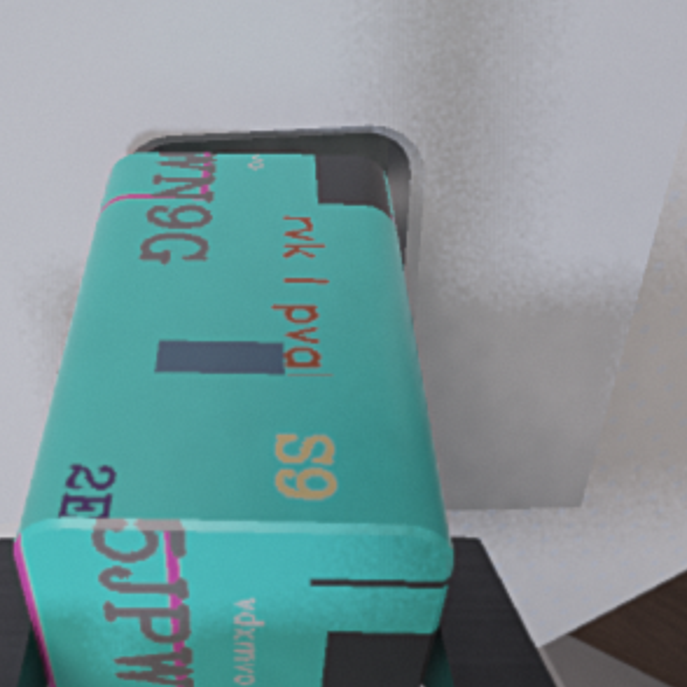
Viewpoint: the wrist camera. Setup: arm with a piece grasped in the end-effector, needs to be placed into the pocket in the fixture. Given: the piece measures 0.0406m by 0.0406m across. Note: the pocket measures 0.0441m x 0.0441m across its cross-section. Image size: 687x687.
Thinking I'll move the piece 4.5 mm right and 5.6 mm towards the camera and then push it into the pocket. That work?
No. That move goes the wrong way. Twist the piece 4 degrees counterclockwise, as seen from its back end. Move the piece 4.5 mm right and 5.6 mm away from the camera. Then push it straight in.
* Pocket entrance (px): (274, 269)
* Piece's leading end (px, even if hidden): (246, 275)
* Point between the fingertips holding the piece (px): (235, 558)
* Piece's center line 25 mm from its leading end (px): (243, 376)
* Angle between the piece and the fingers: 2 degrees
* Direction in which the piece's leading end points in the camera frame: [0.03, -0.71, 0.70]
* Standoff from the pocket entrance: 10.9 mm
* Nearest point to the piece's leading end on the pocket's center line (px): (275, 306)
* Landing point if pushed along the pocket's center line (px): (247, 239)
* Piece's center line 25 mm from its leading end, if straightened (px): (243, 373)
